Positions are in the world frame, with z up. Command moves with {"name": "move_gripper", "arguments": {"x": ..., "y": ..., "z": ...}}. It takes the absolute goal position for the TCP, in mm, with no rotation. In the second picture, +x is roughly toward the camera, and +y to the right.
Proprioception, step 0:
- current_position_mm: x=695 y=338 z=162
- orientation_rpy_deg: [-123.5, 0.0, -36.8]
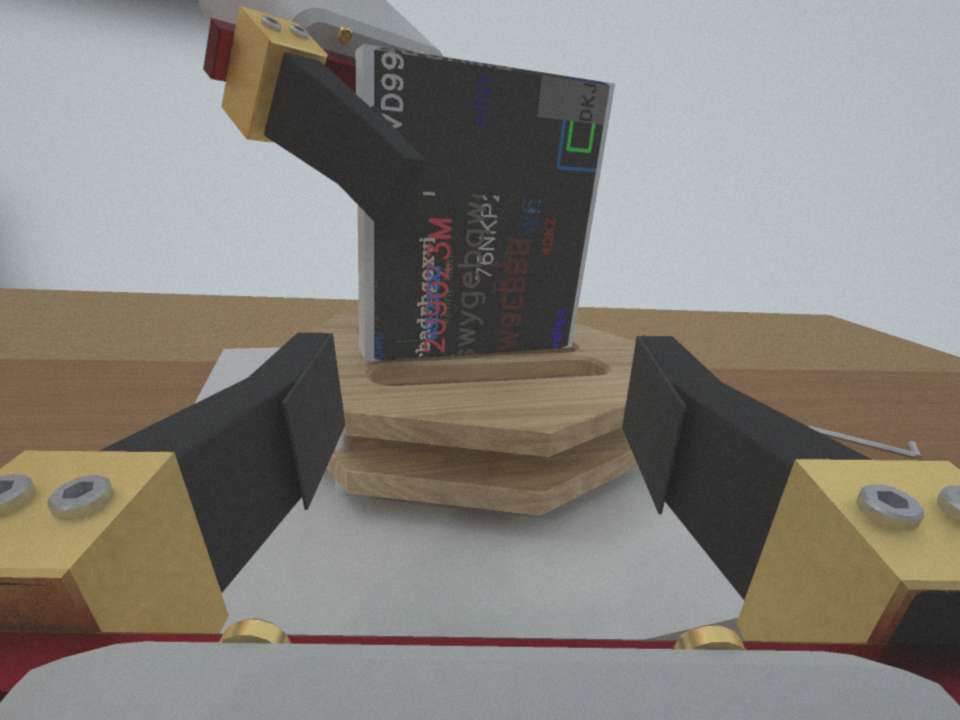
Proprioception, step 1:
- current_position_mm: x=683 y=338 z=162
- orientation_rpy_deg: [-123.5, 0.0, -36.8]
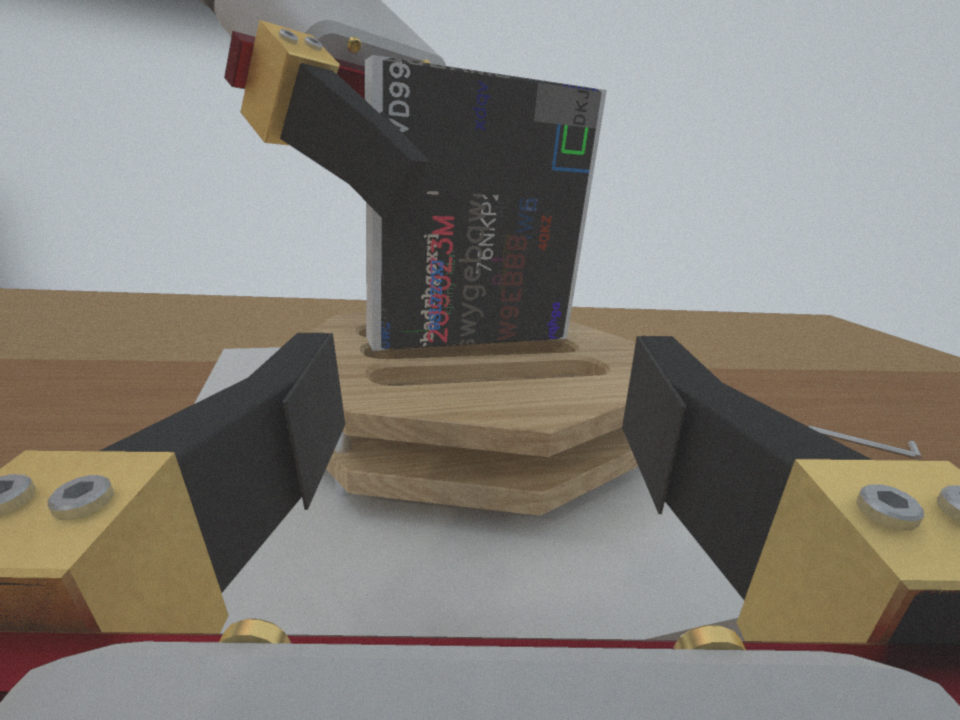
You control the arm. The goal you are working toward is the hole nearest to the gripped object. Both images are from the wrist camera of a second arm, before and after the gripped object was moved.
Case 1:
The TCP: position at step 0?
x=695 y=338 z=162

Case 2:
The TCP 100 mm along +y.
{"name": "move_gripper", "arguments": {"x": 683, "y": 438, "z": 162}}
